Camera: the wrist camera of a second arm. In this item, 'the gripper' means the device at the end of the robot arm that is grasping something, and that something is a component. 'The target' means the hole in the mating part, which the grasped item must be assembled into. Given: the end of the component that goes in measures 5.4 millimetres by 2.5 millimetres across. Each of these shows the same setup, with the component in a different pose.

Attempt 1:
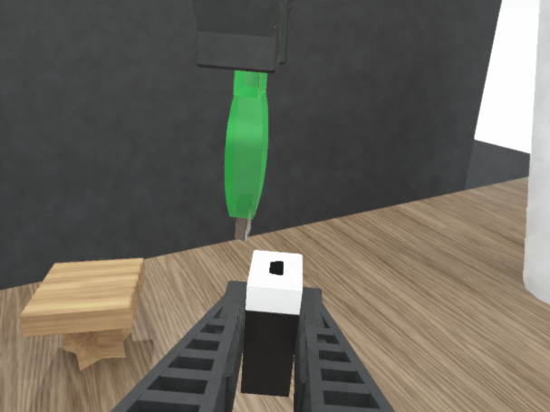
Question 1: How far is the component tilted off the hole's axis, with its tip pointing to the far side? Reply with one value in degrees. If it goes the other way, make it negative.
+1
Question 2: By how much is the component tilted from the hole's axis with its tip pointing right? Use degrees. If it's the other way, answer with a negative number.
0
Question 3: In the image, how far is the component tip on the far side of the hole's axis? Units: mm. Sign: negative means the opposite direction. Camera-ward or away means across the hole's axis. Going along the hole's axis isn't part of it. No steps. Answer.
+1
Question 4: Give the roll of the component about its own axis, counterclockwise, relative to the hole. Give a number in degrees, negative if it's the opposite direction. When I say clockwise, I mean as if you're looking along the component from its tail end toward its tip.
-3
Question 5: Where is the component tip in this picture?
[242, 234]
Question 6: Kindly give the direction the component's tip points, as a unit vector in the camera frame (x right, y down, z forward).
[-0.10, 0.90, 0.42]
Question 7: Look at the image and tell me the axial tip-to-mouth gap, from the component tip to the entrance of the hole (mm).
7 mm

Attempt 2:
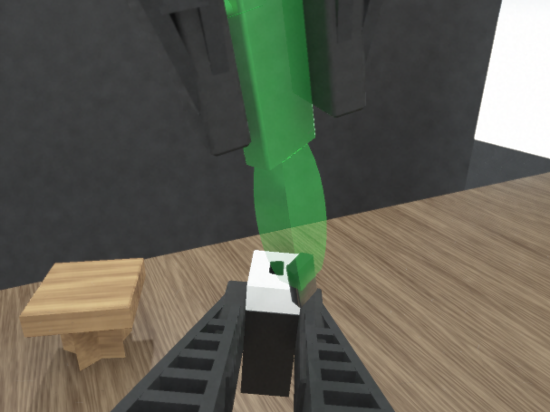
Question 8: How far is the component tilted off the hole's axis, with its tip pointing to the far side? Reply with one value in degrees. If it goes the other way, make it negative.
+12
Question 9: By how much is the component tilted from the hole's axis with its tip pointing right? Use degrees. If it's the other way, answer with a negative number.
+11
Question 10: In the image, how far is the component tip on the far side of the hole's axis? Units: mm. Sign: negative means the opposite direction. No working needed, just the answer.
-15
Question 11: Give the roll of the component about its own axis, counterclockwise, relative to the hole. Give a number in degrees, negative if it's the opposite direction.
-36
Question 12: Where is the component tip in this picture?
[303, 296]
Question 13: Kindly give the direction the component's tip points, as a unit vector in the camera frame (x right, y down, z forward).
[0.12, 0.81, 0.58]
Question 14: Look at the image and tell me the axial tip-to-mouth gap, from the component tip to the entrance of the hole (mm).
4 mm

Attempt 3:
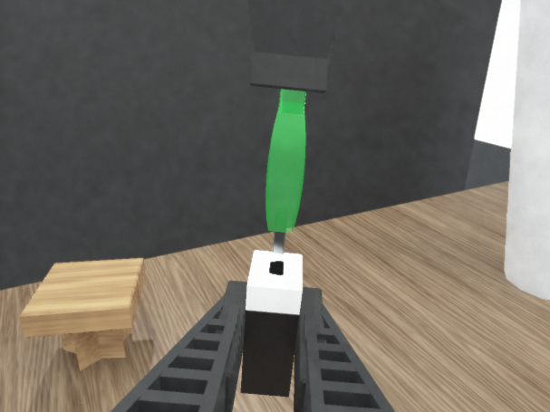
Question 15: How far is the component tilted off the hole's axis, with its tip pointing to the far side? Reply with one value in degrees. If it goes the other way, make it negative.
0
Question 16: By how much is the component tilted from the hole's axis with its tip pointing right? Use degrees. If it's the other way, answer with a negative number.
0
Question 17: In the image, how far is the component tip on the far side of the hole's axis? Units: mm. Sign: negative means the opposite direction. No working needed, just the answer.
0
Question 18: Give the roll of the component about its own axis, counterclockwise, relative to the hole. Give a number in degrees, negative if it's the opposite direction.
0
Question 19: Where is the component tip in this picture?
[278, 248]
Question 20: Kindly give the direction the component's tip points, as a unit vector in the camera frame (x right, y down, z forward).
[-0.09, 0.91, 0.40]
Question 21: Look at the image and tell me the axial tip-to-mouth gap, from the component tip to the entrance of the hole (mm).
5 mm

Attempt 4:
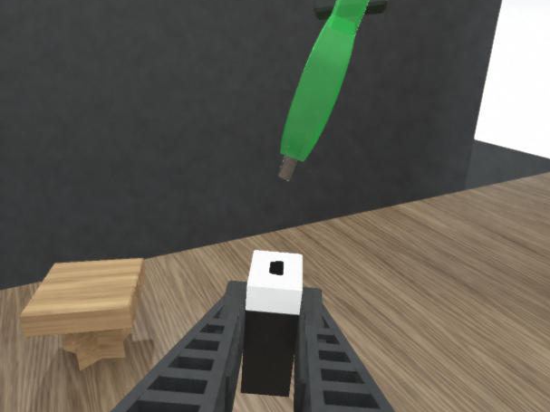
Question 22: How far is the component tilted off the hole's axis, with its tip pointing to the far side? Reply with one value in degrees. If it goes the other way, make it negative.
+12
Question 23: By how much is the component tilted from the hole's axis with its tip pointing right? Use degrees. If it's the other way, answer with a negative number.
-14
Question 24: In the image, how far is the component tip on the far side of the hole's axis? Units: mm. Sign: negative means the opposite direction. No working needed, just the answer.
+2
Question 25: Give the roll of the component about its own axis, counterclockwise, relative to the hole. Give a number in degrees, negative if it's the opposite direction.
-4
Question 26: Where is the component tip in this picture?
[285, 172]
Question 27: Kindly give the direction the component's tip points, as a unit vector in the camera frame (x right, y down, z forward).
[-0.32, 0.76, 0.57]
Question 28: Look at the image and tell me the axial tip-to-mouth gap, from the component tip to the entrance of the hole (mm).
21 mm

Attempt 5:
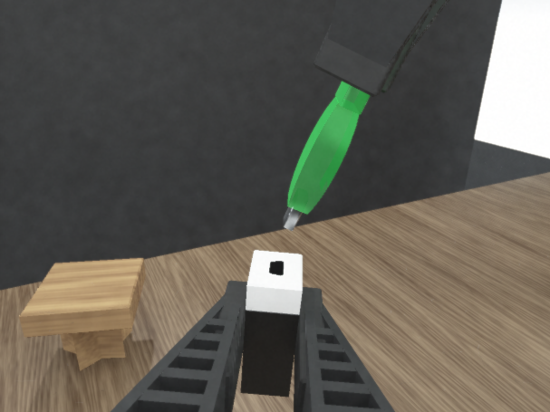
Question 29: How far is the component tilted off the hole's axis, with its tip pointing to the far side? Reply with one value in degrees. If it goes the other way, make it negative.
+2
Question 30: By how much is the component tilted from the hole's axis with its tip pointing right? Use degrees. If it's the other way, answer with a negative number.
-18
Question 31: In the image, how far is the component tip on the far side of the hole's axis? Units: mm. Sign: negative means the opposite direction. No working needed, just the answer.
+8
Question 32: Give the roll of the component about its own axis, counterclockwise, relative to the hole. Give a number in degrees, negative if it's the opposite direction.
+2
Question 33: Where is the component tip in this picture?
[287, 224]
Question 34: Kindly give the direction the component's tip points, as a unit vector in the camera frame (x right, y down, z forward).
[-0.40, 0.82, 0.40]
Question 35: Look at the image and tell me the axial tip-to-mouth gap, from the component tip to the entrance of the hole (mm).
7 mm
